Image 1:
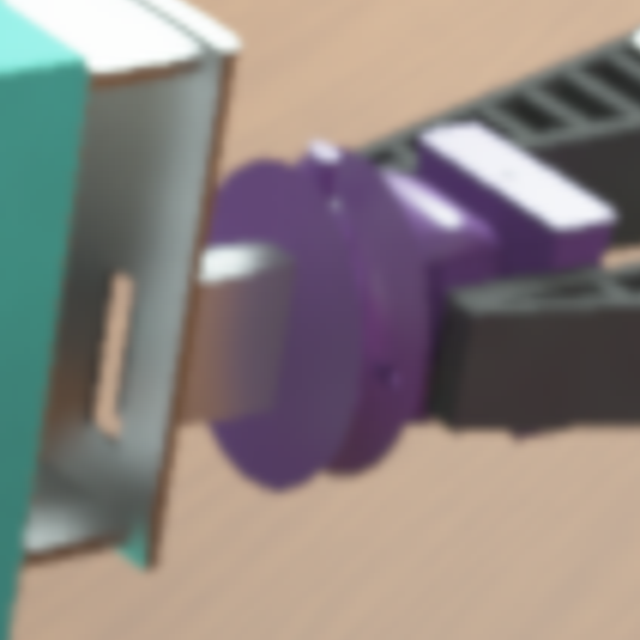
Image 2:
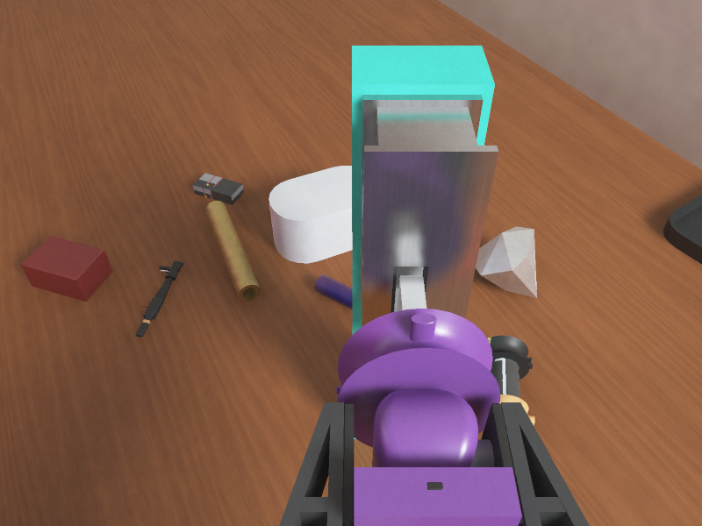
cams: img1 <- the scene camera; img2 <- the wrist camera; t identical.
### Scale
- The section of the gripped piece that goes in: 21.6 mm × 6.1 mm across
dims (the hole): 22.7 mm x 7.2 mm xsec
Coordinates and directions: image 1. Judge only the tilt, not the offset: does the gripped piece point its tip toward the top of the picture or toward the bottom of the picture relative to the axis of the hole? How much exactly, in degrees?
0 degrees

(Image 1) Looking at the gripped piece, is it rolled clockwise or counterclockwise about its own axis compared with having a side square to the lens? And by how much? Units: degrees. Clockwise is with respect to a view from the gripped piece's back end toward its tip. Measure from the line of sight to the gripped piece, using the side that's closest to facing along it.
Counterclockwise, 31 degrees

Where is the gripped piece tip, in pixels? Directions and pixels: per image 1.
(135, 352)

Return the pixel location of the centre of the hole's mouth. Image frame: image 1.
(127, 354)

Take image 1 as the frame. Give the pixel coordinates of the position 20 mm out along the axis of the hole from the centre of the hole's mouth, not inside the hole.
(249, 330)

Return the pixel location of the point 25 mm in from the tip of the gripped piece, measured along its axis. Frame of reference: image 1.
(286, 323)

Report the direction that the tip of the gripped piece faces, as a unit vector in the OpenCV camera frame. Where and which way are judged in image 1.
[-0.82, 0.22, -0.53]

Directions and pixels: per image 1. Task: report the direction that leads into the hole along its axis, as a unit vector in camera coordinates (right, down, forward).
[-0.82, 0.22, -0.53]

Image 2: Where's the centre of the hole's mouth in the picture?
(408, 298)

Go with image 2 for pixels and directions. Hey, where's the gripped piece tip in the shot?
(408, 301)

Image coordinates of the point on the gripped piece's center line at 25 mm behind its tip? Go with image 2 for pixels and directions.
(415, 377)

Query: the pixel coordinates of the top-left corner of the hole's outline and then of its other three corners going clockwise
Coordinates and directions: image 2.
(397, 269), (424, 269), (418, 324), (393, 324)

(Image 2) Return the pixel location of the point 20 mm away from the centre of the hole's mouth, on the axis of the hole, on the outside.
(413, 356)

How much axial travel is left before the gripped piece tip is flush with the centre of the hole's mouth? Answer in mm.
1.3 mm

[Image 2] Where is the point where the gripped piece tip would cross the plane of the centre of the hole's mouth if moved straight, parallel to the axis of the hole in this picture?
(408, 298)

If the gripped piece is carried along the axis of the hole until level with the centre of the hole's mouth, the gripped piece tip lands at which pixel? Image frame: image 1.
(127, 354)

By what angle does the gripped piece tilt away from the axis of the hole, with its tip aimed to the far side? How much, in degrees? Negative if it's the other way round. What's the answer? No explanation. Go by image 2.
0

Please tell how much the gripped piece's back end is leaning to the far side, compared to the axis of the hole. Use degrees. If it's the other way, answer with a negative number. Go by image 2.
0
